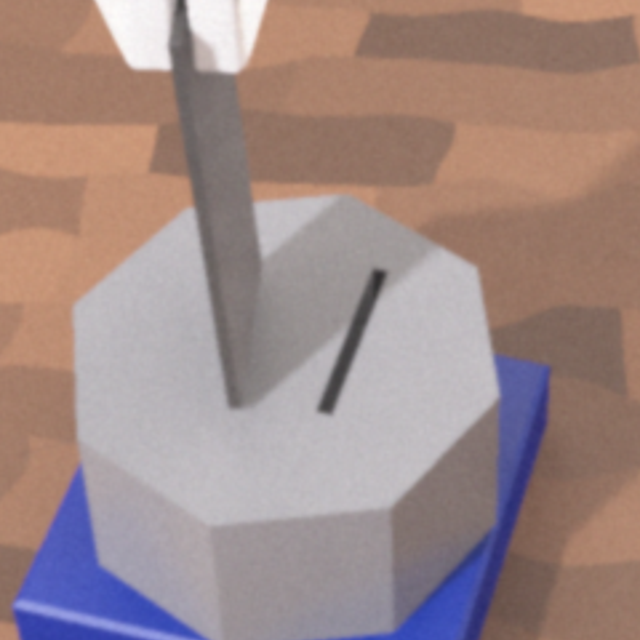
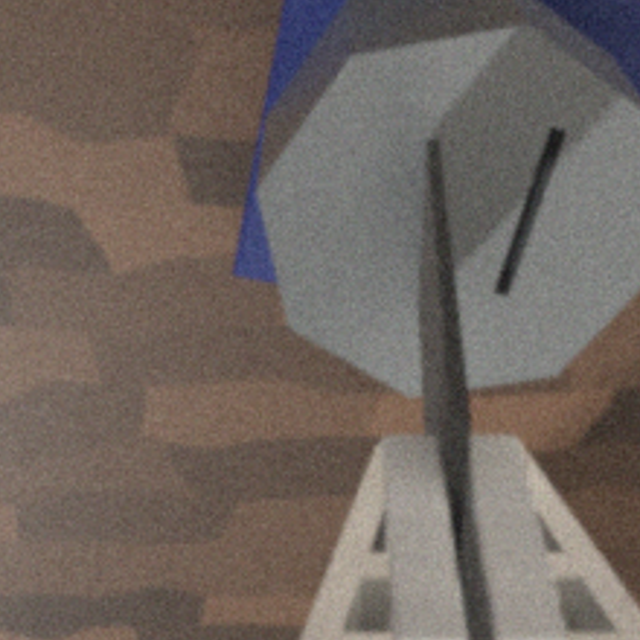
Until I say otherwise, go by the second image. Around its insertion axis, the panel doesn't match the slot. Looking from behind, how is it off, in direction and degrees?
Counter-clockwise by 12°
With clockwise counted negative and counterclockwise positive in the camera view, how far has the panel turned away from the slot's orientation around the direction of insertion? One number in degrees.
+12°
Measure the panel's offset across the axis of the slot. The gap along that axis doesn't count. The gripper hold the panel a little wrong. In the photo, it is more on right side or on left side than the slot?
Left side
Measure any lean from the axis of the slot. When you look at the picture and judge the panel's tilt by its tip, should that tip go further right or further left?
The tip should go further left.
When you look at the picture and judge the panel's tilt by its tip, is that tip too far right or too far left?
The tip is too far right.
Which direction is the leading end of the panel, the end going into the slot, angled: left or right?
right
